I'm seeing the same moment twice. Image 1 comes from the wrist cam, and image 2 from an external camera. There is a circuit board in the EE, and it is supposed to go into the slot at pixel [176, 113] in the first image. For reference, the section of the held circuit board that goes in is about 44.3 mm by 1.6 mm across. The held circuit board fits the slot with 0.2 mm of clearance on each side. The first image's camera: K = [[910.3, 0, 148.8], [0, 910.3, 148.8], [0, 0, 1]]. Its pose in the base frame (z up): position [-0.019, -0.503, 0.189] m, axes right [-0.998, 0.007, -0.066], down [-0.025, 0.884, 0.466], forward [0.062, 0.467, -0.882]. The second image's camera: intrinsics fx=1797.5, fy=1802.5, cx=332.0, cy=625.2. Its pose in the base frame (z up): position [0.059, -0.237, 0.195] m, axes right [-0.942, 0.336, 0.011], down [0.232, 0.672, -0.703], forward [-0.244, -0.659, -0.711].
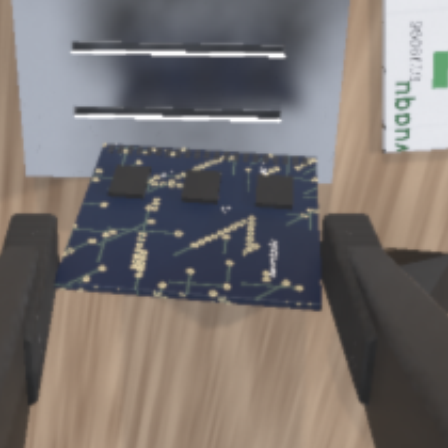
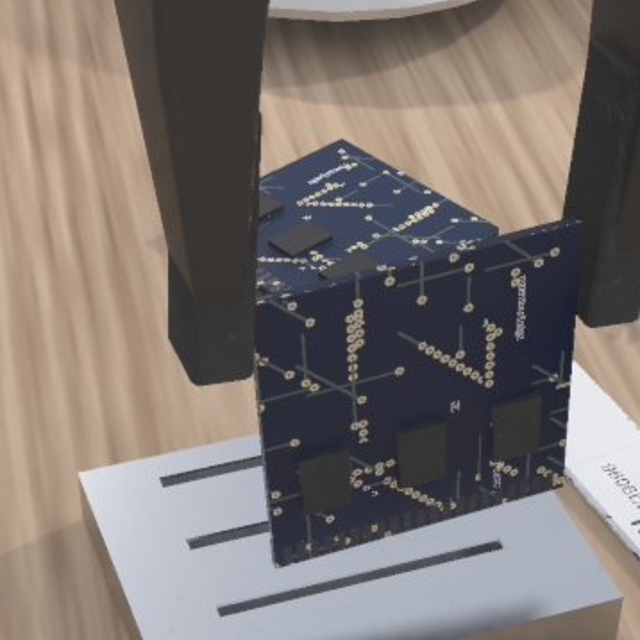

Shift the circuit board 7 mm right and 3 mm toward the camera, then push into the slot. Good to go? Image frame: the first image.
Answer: No. That move goes the wrong way. Tilt the circuit board's back end 4° right and 3° toward the camera, pivoting on its leading end. Shift the circuit board 7 mm left and 3 mm toward the camera. Then slide it straight in.
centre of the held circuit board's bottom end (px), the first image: (208, 152)
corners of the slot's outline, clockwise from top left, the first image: (74, 107), (279, 111), (279, 119), (74, 115)
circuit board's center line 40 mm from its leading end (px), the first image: (189, 270)
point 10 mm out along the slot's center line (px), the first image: (174, 134)
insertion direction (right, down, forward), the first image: [0.07, -0.47, 0.88]
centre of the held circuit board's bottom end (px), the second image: (419, 524)
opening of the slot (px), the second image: (362, 576)
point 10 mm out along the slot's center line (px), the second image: (364, 526)
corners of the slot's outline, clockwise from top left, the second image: (217, 606), (497, 539), (503, 547), (221, 615)
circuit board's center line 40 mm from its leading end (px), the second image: (417, 304)
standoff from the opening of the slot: 11 mm
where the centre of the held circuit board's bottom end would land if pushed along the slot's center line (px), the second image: (416, 581)
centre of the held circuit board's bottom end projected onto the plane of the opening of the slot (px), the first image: (209, 128)
